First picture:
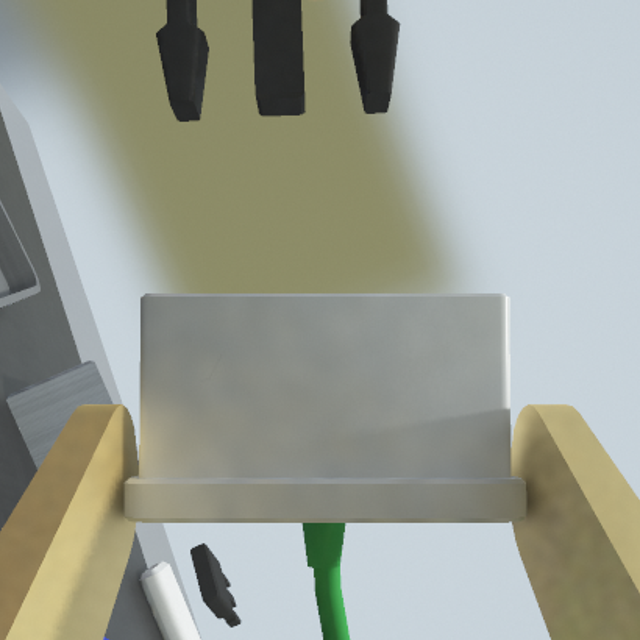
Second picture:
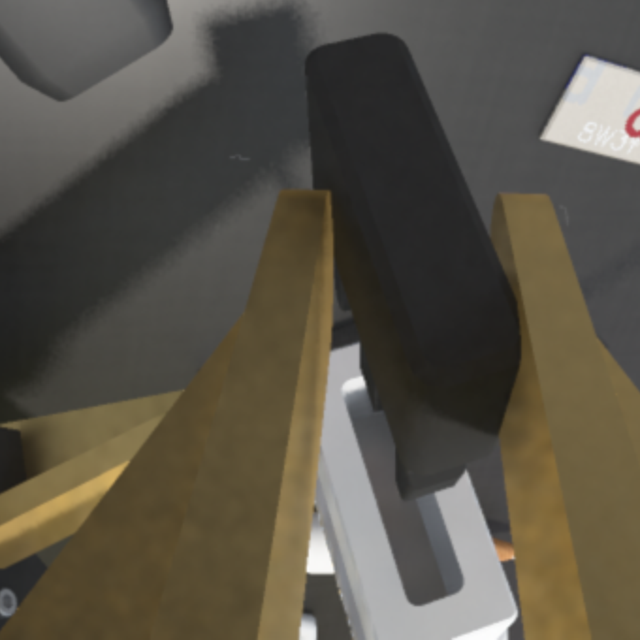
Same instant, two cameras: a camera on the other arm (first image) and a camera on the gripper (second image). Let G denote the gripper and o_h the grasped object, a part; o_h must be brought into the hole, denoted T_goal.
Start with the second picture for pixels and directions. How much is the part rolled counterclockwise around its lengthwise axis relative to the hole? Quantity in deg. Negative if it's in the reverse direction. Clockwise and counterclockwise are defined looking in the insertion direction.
-0.7

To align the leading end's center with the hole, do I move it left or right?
Right

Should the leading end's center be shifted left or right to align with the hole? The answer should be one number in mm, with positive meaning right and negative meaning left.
2

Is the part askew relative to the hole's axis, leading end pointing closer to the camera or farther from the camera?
Closer

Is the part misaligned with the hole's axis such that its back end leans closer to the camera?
No

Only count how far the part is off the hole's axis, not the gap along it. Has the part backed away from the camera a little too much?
Yes

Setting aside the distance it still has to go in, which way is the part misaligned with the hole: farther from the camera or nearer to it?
Farther

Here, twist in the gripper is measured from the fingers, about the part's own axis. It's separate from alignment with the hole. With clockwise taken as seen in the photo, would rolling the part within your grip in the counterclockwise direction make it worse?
Yes

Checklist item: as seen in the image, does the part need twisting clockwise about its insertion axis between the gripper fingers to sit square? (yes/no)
Yes

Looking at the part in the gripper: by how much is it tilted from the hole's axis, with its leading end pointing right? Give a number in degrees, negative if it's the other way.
0.8
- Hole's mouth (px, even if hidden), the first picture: (323, 305)
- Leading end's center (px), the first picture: (281, 107)
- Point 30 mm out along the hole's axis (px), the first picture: (323, 51)
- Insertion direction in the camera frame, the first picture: [0.00, 1.00, -0.05]
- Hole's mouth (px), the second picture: (399, 481)
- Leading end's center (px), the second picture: (392, 382)
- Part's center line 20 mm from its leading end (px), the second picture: (399, 301)
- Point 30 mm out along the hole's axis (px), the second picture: (413, 403)
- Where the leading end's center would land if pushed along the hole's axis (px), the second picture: (385, 444)
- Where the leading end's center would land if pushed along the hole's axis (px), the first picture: (280, 304)
